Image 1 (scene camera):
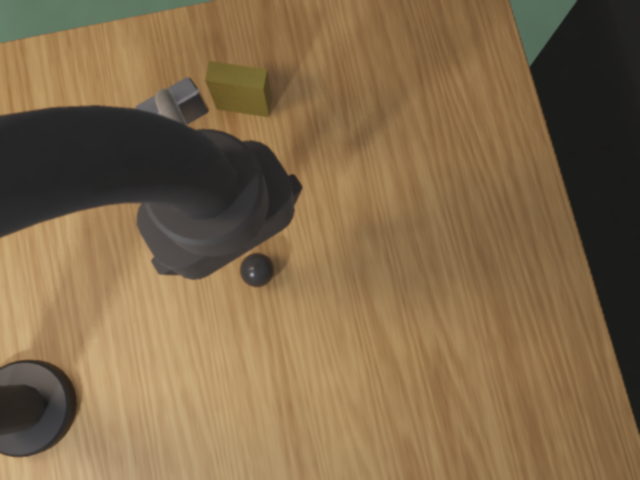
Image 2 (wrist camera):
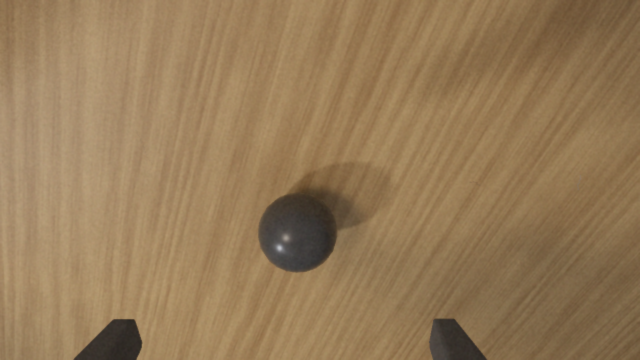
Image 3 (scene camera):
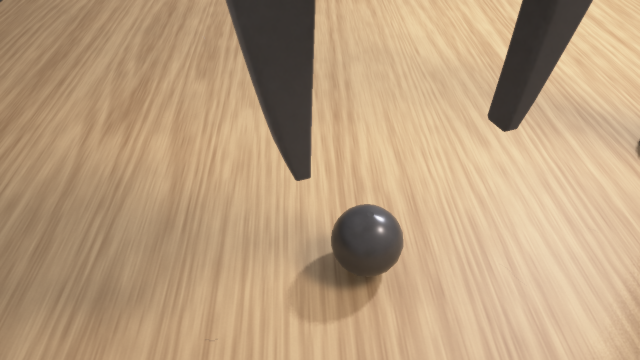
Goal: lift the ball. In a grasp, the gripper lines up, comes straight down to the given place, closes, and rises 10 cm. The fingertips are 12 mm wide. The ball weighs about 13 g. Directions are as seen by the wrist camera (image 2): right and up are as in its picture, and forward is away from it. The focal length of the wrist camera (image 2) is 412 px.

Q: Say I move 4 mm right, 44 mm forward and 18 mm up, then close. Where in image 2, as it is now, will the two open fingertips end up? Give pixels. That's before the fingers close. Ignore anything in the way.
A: [201, 241] and [411, 241]

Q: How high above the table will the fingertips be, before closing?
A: 38 mm

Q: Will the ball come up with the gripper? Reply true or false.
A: false

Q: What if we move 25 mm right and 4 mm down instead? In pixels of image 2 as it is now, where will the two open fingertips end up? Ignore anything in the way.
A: [231, 346] and [523, 346]

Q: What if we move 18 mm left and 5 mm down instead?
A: [72, 349] and [364, 349]
